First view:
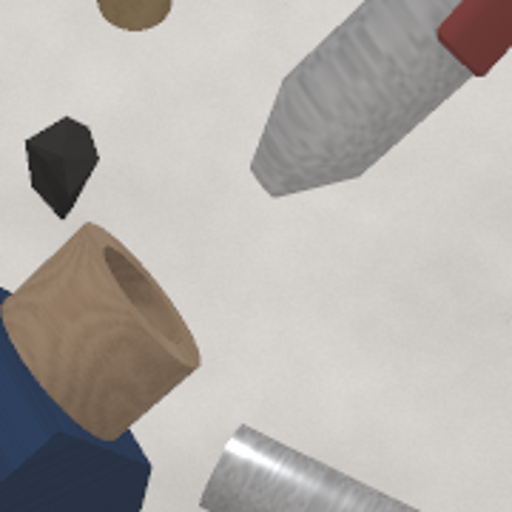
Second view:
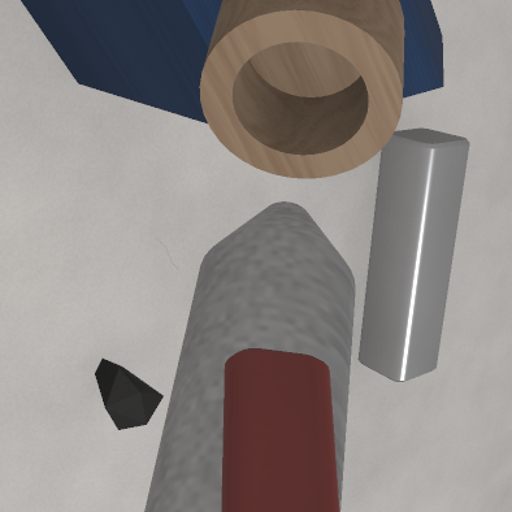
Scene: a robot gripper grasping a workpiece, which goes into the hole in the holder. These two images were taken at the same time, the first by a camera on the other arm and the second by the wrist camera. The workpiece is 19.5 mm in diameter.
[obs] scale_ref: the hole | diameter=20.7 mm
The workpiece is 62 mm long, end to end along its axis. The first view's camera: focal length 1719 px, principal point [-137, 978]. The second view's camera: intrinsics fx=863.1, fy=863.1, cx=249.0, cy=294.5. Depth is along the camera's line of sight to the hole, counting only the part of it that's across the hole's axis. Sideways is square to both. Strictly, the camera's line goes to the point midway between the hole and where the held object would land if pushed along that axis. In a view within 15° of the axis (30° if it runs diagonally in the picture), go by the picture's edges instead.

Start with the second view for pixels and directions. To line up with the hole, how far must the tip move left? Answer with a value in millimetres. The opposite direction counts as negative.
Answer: 0.6
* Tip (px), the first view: [262, 182]
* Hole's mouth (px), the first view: [143, 295]
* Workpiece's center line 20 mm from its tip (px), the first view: [365, 87]
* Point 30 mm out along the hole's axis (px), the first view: [286, 164]
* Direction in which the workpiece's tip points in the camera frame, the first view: [-0.69, 0.50, 0.53]
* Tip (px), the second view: [286, 219]
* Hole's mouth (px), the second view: [299, 101]
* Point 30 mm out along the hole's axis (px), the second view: [278, 242]
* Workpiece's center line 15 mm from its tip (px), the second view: [273, 305]
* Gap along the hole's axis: 25.5 mm
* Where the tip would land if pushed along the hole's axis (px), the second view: [303, 102]
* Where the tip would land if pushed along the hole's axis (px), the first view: [141, 293]
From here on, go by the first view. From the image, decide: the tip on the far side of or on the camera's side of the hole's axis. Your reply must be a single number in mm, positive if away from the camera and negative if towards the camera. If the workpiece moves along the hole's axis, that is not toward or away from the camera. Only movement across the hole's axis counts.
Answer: -0.2
